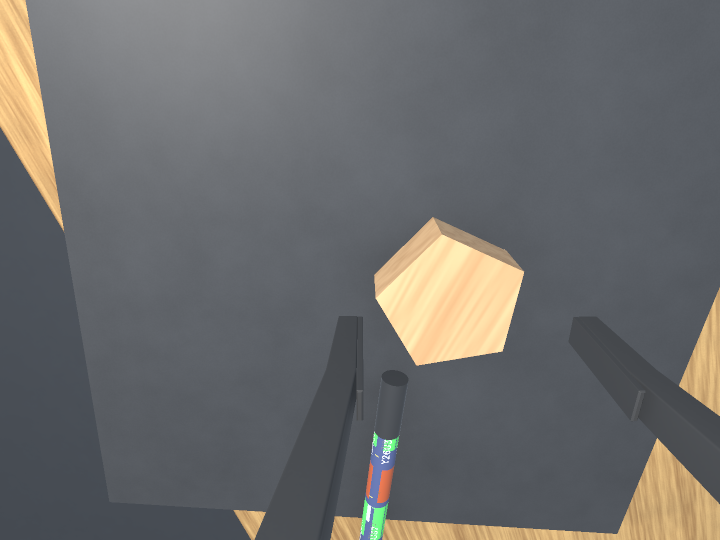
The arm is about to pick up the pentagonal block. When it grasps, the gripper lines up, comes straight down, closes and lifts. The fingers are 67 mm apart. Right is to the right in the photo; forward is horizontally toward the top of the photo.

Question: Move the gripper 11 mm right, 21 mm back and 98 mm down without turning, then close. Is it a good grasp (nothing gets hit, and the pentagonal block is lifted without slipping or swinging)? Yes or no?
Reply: No
